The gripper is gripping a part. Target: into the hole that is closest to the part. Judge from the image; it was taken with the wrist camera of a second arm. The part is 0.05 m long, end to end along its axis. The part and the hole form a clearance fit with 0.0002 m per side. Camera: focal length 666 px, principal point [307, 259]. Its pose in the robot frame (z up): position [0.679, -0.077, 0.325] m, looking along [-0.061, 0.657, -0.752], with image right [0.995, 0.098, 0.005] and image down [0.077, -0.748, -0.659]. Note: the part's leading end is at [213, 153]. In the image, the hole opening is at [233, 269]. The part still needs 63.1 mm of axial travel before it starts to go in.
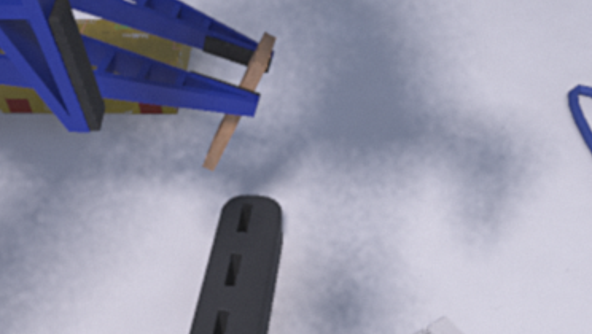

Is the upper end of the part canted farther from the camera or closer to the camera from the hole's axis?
closer
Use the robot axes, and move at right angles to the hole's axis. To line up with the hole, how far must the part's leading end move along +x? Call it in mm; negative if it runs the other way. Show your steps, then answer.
Move right ≈ 2.1 mm, along [0.96, 0.26, 0.00]
Move farther from the camera ≈ -3.7 mm, along [-0.26, 0.96, 0.00]
x: 2.1 × 0.96 + -3.7 × -0.26 = 3.0 mm
So: +3.0
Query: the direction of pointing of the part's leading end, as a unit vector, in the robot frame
[-0.43, 0.00, -0.90]
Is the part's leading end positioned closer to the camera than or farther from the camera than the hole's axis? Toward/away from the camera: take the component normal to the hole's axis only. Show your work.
Leading end at [213, 153], hole at [233, 269]
Gap along the axis ≈ 63.1 mm
Pushed straight in, it lands at [227, 263]
Its miss has a component of 6.3 px farther from the camera
Scale that way ≈ 1.69 px/mm
Offset = 6.3 / 1.69 = 3.7 mm
So: farther
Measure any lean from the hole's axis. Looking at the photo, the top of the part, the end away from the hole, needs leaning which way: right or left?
left
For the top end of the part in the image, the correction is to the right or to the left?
left
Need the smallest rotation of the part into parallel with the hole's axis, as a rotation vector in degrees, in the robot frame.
[0, -26, 0]
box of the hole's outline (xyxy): [224, 252, 242, 286]
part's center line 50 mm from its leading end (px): [265, 49]
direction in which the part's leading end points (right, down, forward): [-0.43, 0.56, 0.71]
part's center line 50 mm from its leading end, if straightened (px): [197, 31]
